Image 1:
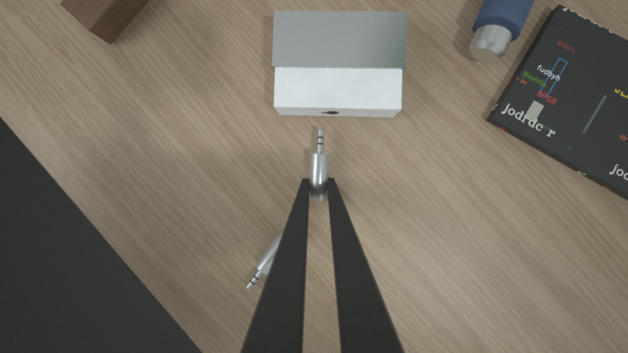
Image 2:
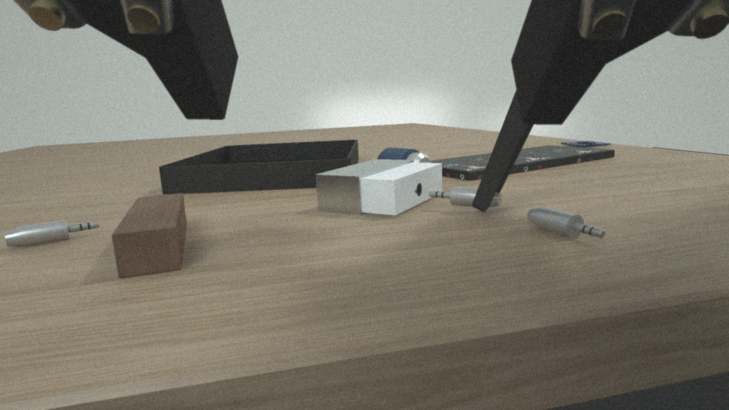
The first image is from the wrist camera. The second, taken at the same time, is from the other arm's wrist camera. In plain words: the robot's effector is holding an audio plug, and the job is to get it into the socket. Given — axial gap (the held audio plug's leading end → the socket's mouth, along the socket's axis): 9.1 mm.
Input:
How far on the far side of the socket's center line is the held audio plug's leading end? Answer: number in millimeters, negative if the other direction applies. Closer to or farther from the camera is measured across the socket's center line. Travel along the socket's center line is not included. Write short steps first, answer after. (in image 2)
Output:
Image 2: leading end at (429, 194), socket at (419, 189)
Image 1: leading end at (321, 129), socket at (332, 112)
Let g be the gap along the axis, d the offset away from image 2's camera, and s the offset downward in image 2
s ≈ 2.1 mm
In image 2 it looks 6.0 mm out along the axis: 0.91 g + 0.41 d = 6.0
In image 1 it looks -5.8 mm across the axis (right is positive): 0.98 d - 0.22 s = -5.8
Solving: g = 9.0 mm, d = -5.4 mm
Answer: -5.4

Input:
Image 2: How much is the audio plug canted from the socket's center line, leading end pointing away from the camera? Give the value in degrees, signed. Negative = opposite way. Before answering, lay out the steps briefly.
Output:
If it were straight, the audio plug would be seen about 67° from end-on
It's seen about 66° from end-on
Its back end leans 67 - 66 = 1° nearer to the camera, so its leading end points further from the camera
Answer: 1

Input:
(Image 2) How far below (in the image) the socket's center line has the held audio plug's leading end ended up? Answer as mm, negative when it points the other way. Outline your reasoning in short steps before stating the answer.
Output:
Leading end at (429, 194), socket at (419, 189)
Gap along the axis ≈ 9.1 mm
Pushed straight in, it lands at (414, 193)
Its miss has a component of 3.7 px toward the bottom of the picture
Scale that way ≈ 1.75 px/mm
Offset = 3.7 / 1.75 = 2.1 mm
Answer: 2.1

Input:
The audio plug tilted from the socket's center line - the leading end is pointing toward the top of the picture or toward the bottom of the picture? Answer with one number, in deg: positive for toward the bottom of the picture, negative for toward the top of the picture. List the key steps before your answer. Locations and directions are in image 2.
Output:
Leading end at (429, 194)
30 mm back along its center line: (482, 198)
If it were straight, that would be at (482, 197)
The difference has a component of 0.9 px toward the bottom of the picture
At about 1.91 px/mm, that's 0.9 / 1.91 = 0.5 mm
Its back end leans asin(0.5 / 30) = 1° that way, so its leading end points toward the top of the picture
Answer: -1
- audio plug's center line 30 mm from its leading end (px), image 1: (318, 183)
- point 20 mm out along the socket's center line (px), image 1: (331, 149)
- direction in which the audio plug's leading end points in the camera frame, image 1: [0.05, -1.00, 0.00]
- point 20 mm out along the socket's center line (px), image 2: (452, 191)
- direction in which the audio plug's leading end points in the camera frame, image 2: [-0.85, -0.08, 0.53]
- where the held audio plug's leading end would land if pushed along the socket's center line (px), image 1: (321, 112)
